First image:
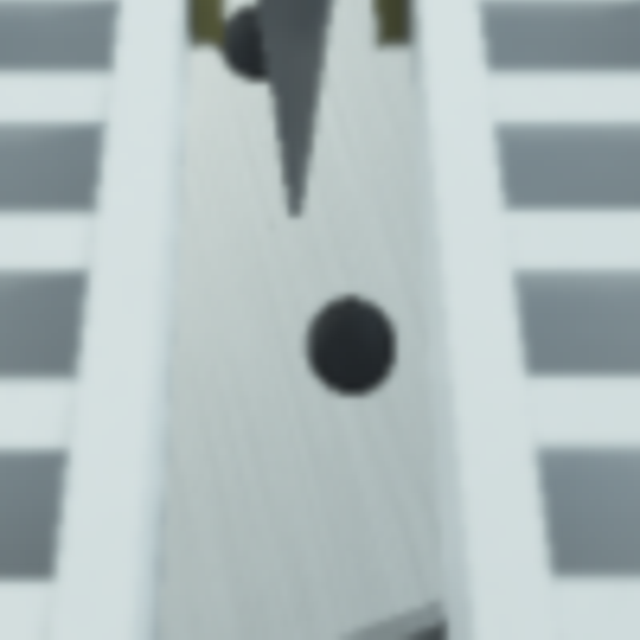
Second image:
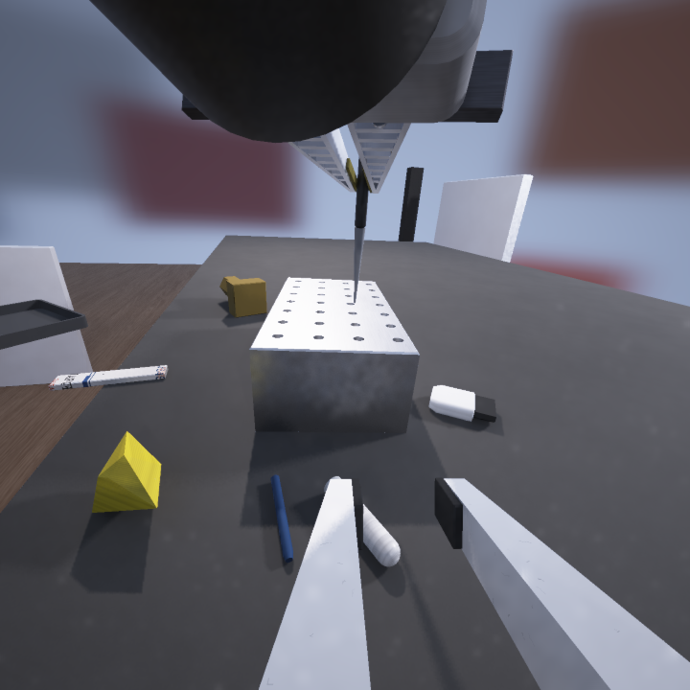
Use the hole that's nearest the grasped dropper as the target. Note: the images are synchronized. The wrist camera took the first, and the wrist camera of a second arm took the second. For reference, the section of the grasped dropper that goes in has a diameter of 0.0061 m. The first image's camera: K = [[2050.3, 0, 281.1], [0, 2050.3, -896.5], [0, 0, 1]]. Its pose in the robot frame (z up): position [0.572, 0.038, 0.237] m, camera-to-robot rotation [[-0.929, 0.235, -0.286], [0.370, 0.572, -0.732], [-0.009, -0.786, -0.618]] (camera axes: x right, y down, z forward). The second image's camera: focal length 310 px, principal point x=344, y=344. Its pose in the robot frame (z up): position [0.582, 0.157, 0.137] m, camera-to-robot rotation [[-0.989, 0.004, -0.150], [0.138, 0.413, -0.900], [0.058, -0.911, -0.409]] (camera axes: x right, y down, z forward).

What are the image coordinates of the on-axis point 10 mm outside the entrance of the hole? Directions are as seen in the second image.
x=359, y=324

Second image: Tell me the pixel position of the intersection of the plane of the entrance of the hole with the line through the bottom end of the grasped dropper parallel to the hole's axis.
x=352, y=337

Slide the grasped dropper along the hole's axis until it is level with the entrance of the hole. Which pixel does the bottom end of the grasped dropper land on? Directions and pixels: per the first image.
x=296, y=343

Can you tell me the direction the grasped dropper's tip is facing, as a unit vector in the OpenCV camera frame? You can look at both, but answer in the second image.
[-0.05, 0.89, 0.45]

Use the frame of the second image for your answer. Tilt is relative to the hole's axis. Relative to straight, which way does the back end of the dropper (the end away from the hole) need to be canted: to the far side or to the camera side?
Far side

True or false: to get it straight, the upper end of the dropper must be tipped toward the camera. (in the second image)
False

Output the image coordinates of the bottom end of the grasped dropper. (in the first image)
x=295, y=210

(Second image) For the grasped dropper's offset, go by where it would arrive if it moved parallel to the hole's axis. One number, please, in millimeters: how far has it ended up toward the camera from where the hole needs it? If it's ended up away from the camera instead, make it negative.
-0.9 mm

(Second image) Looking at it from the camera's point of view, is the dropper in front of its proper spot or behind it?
behind

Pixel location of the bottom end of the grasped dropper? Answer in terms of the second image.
x=354, y=302

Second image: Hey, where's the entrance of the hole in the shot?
x=358, y=338

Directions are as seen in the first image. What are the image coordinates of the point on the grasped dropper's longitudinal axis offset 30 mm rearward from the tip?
x=295, y=14

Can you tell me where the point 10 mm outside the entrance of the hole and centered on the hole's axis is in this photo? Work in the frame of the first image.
x=352, y=291

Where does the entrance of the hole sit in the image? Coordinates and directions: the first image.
x=351, y=345

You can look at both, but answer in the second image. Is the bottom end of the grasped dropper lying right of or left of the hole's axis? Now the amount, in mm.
left, 4.2 mm

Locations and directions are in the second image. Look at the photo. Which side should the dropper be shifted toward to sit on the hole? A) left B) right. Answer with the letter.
B

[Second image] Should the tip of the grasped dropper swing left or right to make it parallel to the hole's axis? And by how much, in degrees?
left, 0.1°

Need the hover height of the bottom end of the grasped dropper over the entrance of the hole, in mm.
23.2 mm

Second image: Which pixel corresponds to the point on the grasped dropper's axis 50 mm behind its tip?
x=360, y=214

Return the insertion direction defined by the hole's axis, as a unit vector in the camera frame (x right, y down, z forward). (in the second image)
[-0.06, 0.91, 0.41]
